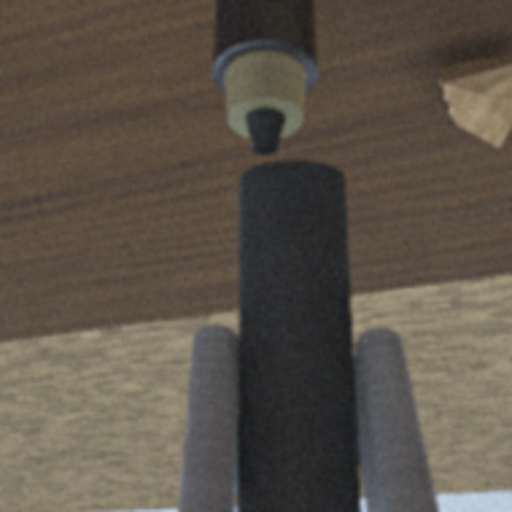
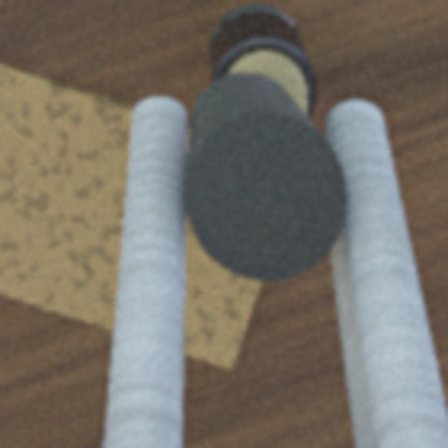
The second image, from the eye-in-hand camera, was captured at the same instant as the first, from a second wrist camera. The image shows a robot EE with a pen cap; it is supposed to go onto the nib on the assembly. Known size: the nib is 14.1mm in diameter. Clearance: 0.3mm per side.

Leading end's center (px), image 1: [292, 178]
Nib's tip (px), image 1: [265, 149]
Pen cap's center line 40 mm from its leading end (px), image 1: [297, 444]
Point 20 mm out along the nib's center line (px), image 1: [265, 260]
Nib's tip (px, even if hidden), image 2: [271, 120]
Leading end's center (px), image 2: [245, 127]
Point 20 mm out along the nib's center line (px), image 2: [282, 168]
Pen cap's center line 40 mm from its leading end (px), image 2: [260, 177]
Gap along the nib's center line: 5.2 mm
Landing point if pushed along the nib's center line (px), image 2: [244, 116]
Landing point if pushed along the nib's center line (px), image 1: [291, 151]
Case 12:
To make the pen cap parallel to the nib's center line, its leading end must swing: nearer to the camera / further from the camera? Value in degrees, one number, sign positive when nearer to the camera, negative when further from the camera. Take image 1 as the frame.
-11
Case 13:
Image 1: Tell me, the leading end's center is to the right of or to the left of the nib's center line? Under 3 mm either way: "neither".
Right
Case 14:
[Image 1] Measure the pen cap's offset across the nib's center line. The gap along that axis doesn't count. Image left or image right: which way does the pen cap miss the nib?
Image right
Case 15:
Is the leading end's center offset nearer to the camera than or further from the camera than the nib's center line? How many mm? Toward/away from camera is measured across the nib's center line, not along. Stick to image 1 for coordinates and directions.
Further, 0.7 mm
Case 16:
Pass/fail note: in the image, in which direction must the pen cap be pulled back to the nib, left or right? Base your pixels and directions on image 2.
Right
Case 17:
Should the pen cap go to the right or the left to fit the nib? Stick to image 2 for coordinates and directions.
It should go to the right.
